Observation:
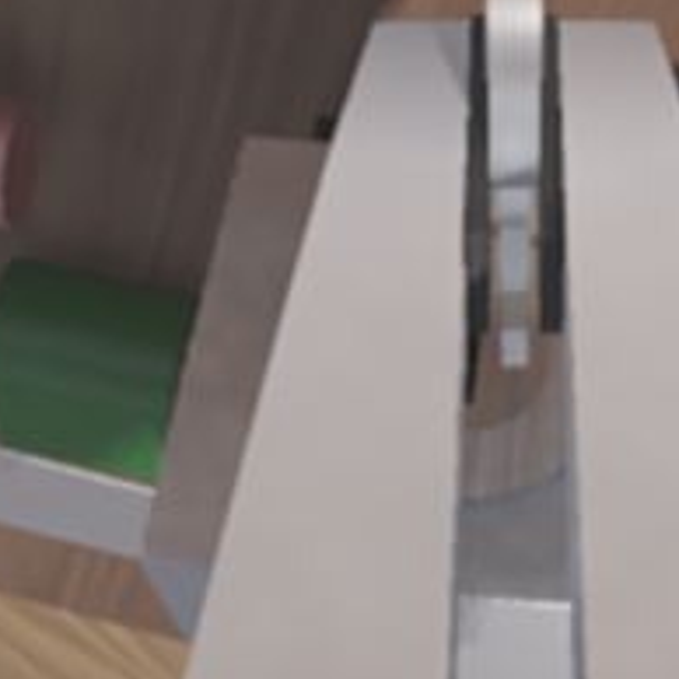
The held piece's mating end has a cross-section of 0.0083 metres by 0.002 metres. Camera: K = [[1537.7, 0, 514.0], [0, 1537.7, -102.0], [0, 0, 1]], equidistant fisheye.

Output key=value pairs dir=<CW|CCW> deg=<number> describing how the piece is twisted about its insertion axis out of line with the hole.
dir=CCW deg=6
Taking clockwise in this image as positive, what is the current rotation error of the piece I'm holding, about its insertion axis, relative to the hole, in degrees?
-6°
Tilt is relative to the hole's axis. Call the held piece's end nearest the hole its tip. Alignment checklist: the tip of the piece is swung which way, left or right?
left
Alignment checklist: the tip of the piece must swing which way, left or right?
right
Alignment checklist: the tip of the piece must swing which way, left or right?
right
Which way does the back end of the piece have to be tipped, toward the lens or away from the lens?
Toward the lens
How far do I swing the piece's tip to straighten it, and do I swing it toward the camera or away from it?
11°, away from the camera
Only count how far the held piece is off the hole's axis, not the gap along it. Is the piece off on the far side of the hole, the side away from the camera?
No
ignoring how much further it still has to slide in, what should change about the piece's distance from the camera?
make it farther
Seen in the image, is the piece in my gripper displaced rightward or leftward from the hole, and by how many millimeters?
Rightward, 4.1 mm
